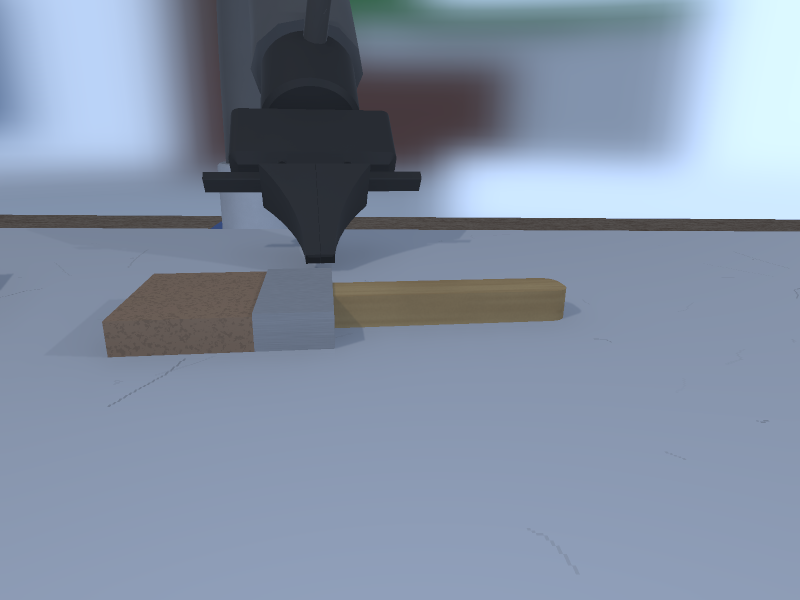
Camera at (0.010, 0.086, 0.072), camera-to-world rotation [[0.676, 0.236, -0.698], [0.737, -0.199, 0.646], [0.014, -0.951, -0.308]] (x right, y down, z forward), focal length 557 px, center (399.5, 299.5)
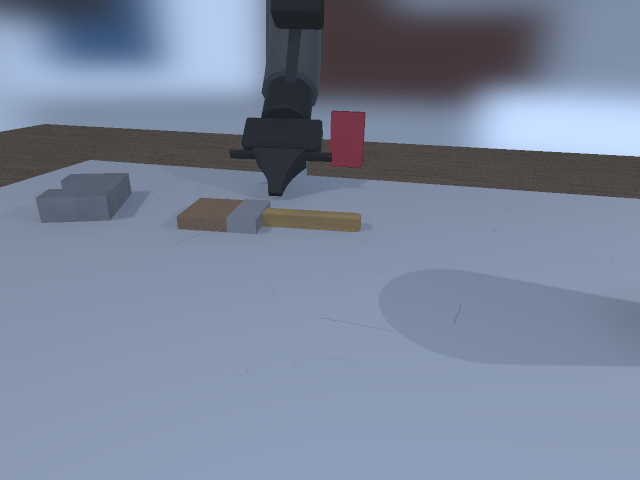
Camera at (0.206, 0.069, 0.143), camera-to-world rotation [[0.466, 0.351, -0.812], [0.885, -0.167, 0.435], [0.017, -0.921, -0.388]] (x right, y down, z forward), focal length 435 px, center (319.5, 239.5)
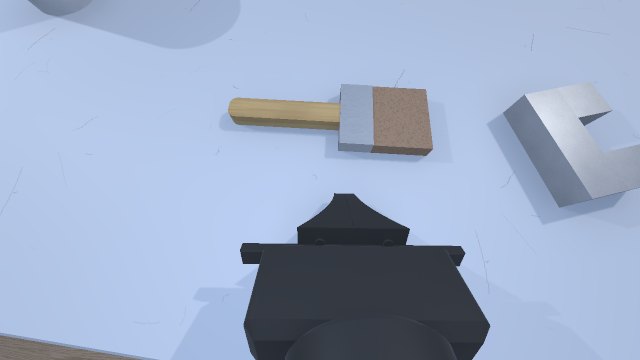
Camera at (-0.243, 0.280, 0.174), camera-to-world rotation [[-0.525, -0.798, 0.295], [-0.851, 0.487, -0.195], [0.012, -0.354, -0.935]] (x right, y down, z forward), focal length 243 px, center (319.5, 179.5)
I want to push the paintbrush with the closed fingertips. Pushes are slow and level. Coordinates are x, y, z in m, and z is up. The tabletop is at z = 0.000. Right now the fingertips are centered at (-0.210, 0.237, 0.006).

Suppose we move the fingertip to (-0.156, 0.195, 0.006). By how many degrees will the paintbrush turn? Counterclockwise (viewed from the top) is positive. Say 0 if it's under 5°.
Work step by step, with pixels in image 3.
The push goes from (343, 196) to (348, 116).
In image 3, it goes mostly up.
The center of mass is at (349, 117).
The push's line passes through the center of mass.
Pushing up, through the center of mass, slides it with almost no turn.
Answer: 0

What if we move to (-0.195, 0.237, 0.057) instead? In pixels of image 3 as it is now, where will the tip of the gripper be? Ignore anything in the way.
(337, 146)
